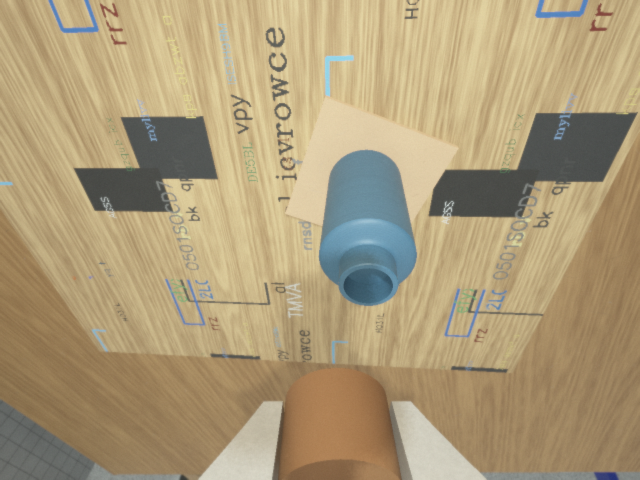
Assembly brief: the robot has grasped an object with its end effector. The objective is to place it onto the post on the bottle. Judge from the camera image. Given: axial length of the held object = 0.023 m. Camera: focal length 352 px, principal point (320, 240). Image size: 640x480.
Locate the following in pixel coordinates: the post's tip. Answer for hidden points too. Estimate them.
(368, 286)
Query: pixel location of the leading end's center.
(335, 401)
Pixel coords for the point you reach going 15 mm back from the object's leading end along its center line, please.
(338, 457)
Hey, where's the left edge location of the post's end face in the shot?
(339, 285)
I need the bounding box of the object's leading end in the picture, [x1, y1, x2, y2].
[285, 367, 386, 431]
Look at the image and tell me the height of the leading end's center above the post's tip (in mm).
44 mm
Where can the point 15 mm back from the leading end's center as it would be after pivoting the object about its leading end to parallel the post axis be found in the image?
(333, 461)
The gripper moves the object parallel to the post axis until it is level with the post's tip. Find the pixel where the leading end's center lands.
(341, 287)
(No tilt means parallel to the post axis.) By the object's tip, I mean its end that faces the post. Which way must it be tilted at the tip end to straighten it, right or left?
right
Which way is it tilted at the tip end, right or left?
left
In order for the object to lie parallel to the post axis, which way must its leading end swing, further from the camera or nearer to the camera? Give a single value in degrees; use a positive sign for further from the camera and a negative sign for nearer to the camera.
-7
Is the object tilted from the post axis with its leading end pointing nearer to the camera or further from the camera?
further
